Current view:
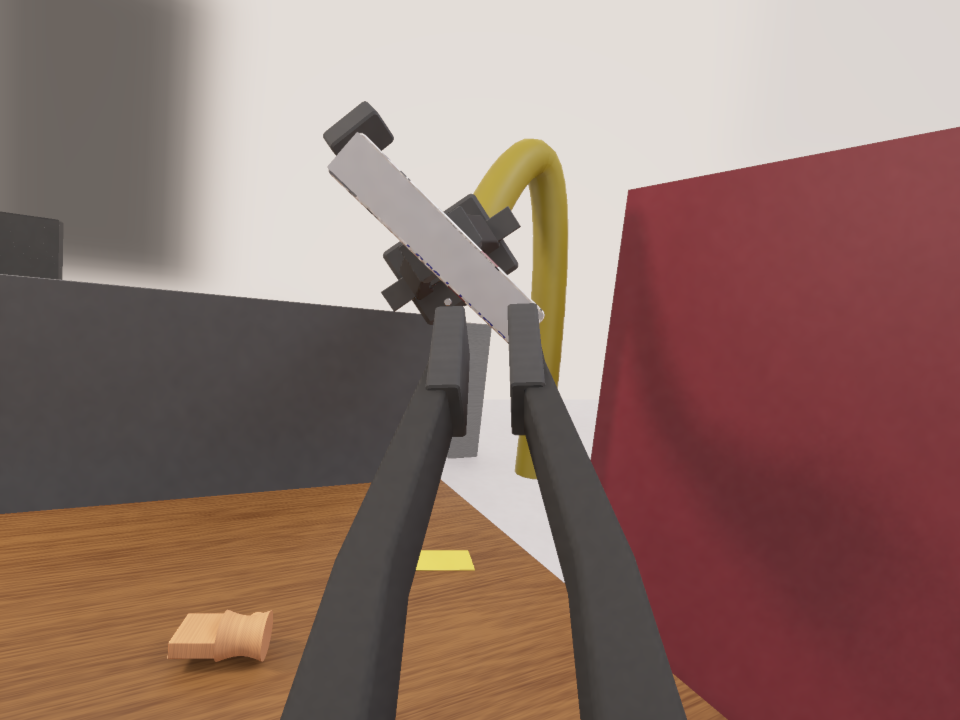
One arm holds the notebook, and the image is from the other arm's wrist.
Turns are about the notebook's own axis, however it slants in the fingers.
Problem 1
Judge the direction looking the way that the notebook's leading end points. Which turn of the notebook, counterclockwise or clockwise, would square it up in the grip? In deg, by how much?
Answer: Counterclockwise, 13 deg
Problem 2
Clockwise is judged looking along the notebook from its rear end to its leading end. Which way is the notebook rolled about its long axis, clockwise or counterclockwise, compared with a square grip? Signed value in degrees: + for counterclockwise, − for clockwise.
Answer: -13
